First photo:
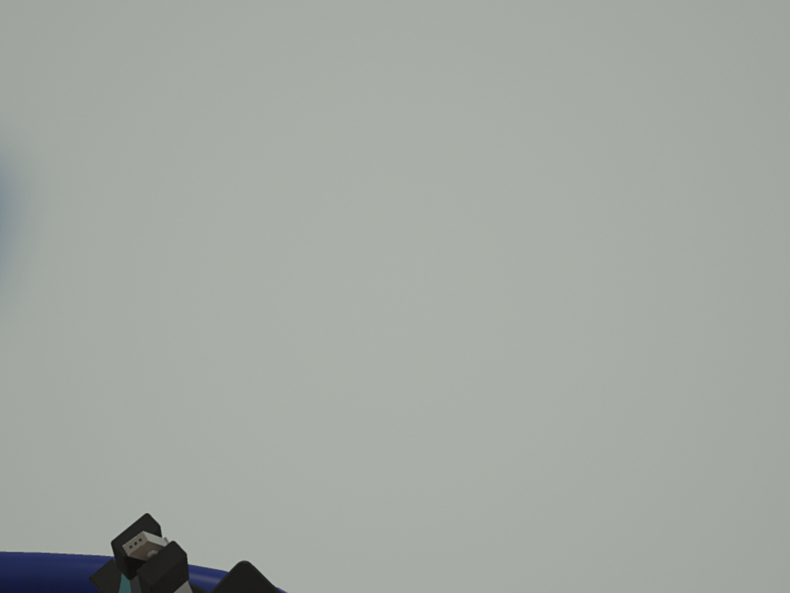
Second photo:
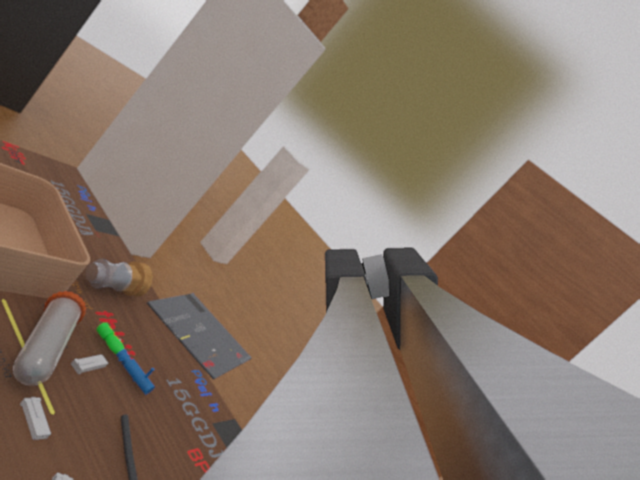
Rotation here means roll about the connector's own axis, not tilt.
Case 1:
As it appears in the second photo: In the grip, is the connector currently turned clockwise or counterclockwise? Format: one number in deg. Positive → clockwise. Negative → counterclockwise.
-11
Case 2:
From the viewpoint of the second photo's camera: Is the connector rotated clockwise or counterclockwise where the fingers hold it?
counterclockwise
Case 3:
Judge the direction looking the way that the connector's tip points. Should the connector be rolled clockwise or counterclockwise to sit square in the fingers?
clockwise
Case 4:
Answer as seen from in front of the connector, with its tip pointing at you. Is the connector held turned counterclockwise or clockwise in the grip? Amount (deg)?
clockwise, 11°
